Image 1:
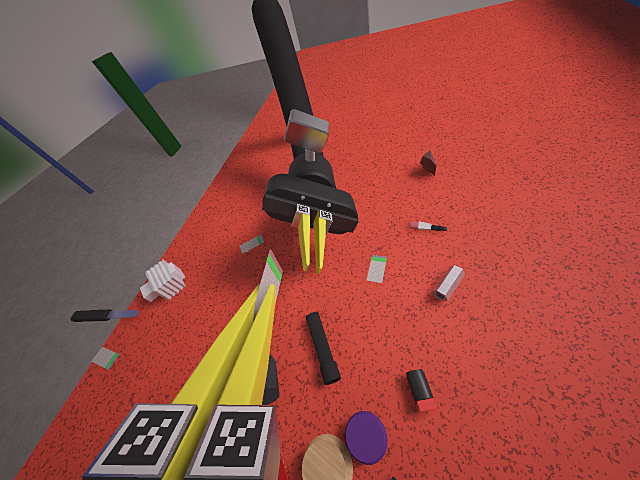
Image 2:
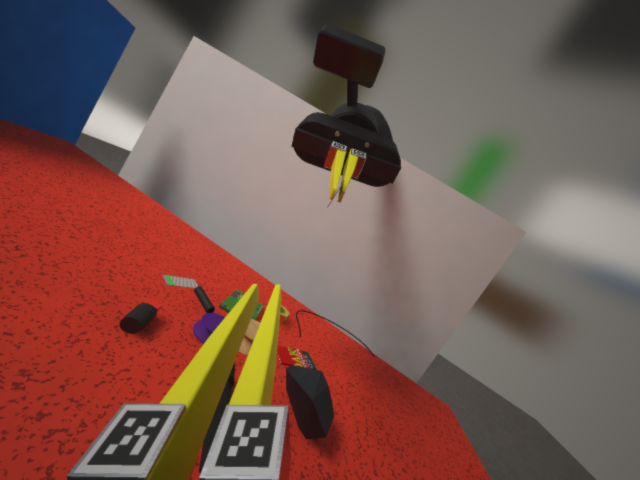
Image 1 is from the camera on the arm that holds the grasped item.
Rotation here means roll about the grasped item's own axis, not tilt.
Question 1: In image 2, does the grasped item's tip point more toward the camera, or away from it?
Toward

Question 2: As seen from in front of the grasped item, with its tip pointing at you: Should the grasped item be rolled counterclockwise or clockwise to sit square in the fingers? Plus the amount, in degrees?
13° counterclockwise
